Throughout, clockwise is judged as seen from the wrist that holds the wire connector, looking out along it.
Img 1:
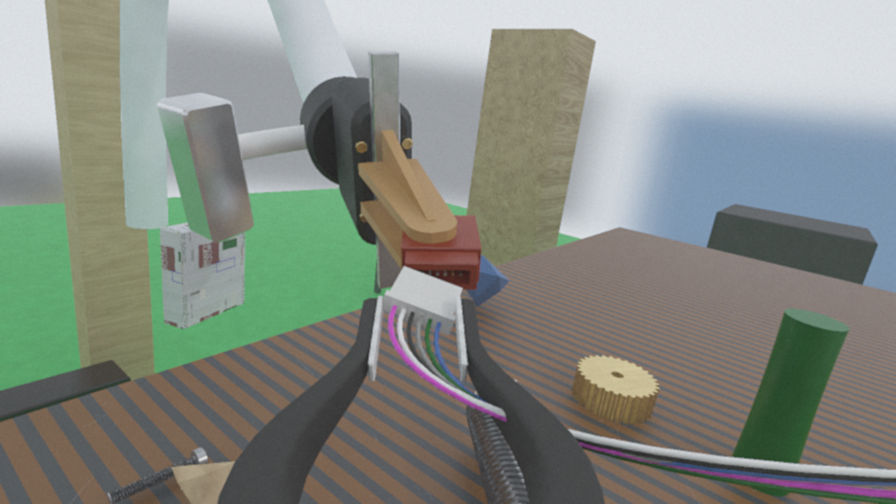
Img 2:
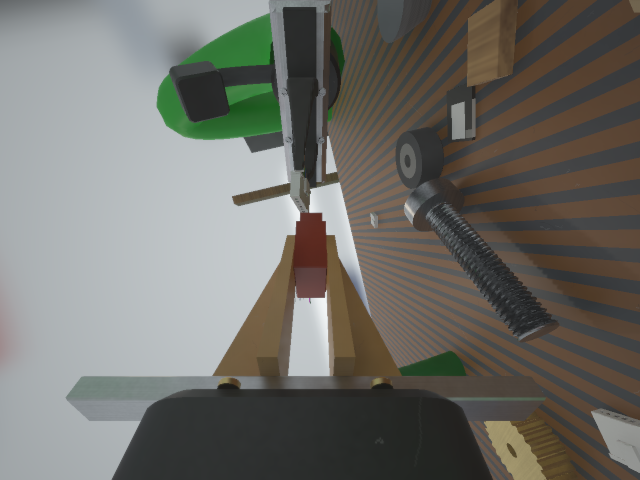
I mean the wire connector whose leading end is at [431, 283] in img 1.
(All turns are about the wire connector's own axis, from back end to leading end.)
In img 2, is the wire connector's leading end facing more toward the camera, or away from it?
toward
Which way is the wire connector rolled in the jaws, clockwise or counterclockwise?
clockwise
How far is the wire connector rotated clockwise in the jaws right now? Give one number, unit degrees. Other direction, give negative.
14
